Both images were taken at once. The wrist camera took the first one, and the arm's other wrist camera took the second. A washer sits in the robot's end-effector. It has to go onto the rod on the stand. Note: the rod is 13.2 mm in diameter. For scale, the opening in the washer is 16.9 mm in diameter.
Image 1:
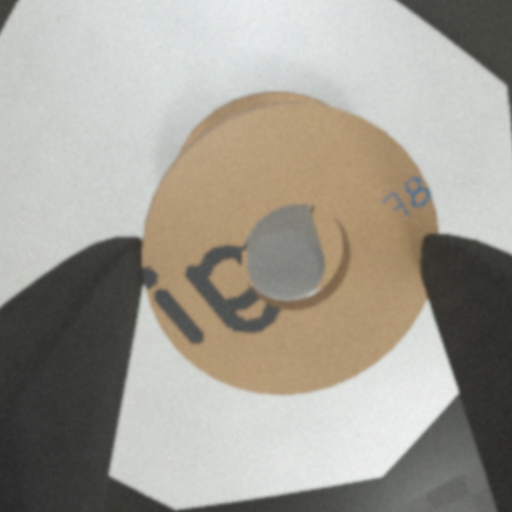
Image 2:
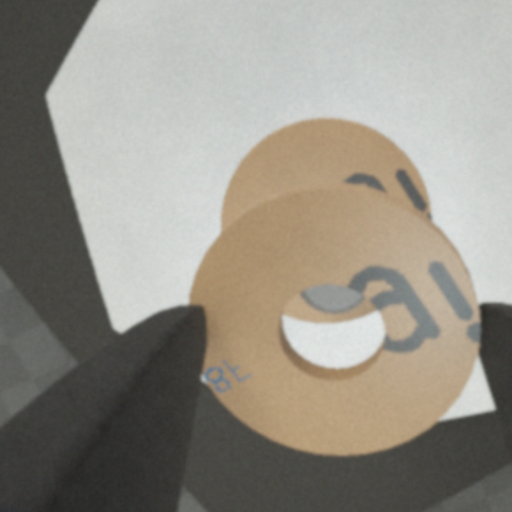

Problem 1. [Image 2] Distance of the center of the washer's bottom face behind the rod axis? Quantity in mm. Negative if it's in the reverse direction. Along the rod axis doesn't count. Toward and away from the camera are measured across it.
5.4

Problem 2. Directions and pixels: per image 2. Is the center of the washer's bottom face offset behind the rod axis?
yes

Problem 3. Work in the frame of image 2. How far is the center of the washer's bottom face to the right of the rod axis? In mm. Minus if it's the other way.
-1.0

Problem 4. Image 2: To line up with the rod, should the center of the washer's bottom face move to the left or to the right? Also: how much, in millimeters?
1.0 mm right

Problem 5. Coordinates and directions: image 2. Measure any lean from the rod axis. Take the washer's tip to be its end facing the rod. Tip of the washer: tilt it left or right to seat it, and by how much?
Left by 9°

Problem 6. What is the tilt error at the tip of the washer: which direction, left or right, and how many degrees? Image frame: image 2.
Right, 9°

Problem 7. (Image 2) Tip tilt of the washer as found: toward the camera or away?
As found, the tip is tilted 3° toward the camera.
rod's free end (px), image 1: (286,269)
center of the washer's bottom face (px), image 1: (291,250)
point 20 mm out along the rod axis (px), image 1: (294,323)
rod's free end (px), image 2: (334,279)
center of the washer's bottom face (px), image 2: (334,322)
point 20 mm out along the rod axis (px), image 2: (340,323)
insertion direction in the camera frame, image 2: [0.02, -0.40, 0.92]
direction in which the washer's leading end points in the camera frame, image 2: [0.16, -0.47, 0.87]
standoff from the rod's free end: 5.4 mm
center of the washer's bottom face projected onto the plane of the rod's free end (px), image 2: (332,310)
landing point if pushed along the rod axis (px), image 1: (289,238)

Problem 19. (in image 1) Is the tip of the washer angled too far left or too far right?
Too far left

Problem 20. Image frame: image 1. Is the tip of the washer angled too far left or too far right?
Too far left
